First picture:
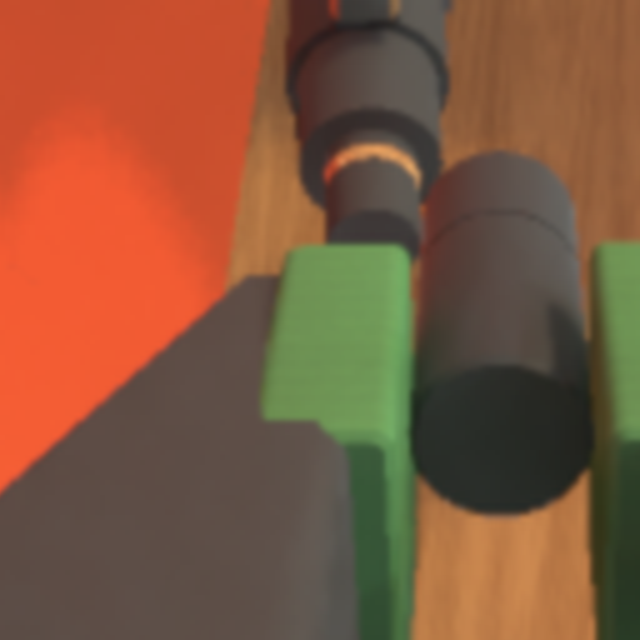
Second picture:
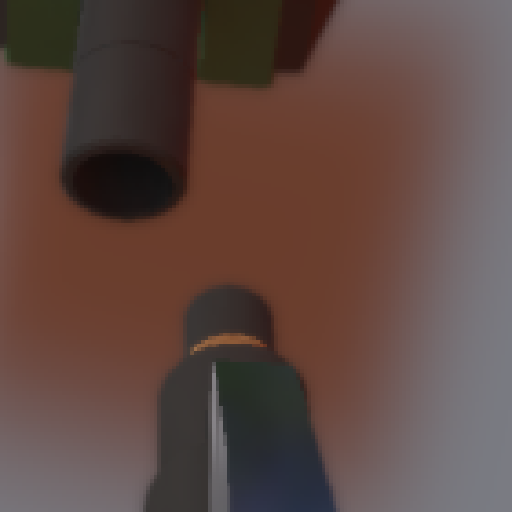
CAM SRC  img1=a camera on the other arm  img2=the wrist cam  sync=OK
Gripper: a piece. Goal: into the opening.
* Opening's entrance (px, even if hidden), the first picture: (498, 219)
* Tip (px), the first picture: (373, 246)
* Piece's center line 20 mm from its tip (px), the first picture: (368, 97)
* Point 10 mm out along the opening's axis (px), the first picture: (498, 168)
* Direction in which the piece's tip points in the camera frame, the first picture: [0.06, 0.69, -0.72]
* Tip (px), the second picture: (227, 318)
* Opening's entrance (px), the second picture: (122, 184)
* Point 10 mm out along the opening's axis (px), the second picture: (112, 280)
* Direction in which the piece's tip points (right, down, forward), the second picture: [0.00, -0.50, 0.87]
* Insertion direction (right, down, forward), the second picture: [0.08, -0.70, 0.71]
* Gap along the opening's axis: 8.5 mm
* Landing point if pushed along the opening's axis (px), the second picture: (232, 236)
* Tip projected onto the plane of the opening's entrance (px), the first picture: (368, 293)
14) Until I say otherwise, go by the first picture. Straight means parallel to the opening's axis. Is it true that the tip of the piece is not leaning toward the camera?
Yes
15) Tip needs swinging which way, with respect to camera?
Toward the camera.
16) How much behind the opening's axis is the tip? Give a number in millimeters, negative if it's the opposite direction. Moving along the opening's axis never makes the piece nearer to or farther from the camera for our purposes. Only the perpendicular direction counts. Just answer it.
6.5
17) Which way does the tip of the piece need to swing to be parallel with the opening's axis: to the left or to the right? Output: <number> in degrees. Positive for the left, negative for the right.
5
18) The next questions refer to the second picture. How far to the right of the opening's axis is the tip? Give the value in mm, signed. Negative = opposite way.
9.7
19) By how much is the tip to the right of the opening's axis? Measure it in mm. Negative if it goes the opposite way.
9.7
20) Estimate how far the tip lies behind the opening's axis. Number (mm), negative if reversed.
5.8
